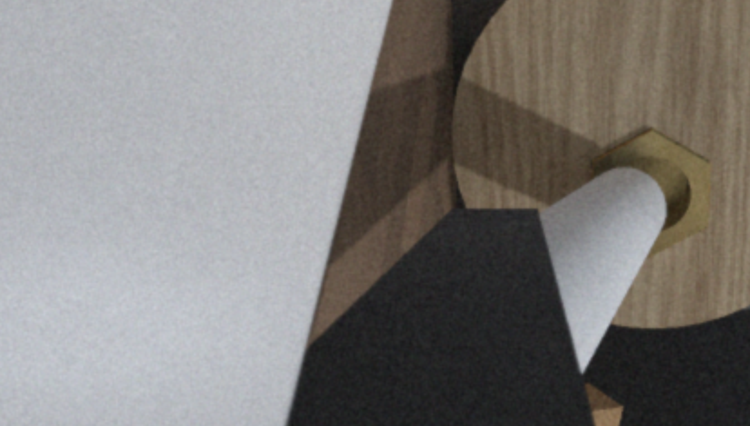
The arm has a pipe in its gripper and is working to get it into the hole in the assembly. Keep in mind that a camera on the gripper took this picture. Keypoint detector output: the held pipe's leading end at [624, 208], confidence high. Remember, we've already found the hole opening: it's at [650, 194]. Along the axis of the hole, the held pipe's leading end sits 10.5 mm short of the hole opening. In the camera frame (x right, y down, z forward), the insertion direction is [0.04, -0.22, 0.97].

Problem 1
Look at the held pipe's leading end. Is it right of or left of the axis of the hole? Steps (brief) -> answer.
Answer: Tip at [624, 208], hole at [650, 194]
Gap along the axis ≈ 10.5 mm
Pushed straight in, it lands at [623, 194]
Its miss has a component of 26.7 px left
Scale that way ≈ 3.74 px/mm
Offset = 26.7 / 3.74 = 7.1 mm
=> Left
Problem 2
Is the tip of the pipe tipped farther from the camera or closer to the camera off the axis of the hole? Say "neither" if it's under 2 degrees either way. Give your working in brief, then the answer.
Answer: Tip at [624, 208]
50 mm back along its center line: [595, 240]
If it were straight, that would be at [632, 295]
The difference has a component of 55.5 px closer to the camera
At about 4.59 px/mm, that's 55.5 / 4.59 = 12.1 mm
Its tail end leans asin(12.1 / 50) = 14° that way, so its tip points farther from the camera
=> Farther
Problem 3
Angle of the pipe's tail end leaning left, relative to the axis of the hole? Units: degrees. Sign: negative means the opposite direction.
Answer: 7
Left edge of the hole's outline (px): [610, 199]
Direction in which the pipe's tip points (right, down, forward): [0.19, 0.00, 0.98]
